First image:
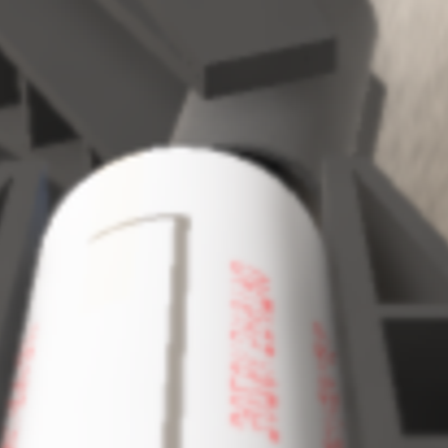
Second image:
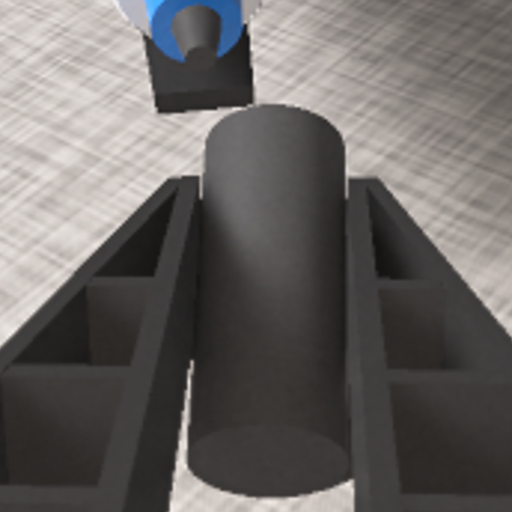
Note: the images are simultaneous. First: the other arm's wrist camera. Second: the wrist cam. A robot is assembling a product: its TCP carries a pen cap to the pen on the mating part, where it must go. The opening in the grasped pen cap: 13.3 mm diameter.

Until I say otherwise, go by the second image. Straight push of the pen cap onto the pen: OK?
No. Swing the pen cap's tail end 8° right and 9° toward the camera, pivoting on its leading end. Move the pen cap 6.5 mm left and 4.5 mm toward the camera. Then slide it straight on.
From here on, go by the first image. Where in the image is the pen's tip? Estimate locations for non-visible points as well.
(186, 199)
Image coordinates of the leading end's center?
(240, 224)
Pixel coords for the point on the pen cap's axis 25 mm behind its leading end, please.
(281, 85)
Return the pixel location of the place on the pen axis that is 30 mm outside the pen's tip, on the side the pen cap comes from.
(191, 71)
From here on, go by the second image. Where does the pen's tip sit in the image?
(200, 58)
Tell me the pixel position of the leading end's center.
(274, 148)
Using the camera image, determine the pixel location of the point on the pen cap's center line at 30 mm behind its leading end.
(268, 392)
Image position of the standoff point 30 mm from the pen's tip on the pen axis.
(225, 250)
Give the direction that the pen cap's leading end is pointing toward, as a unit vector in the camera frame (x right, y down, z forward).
[0.05, -0.81, 0.58]
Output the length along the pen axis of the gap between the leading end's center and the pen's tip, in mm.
11.5 mm
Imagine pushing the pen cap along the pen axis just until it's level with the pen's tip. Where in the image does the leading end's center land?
(263, 80)
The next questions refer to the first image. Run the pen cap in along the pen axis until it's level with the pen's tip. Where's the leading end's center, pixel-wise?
(241, 283)
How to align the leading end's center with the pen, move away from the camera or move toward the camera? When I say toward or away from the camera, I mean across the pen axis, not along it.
Toward
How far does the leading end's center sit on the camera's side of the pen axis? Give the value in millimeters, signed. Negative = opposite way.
-6.7
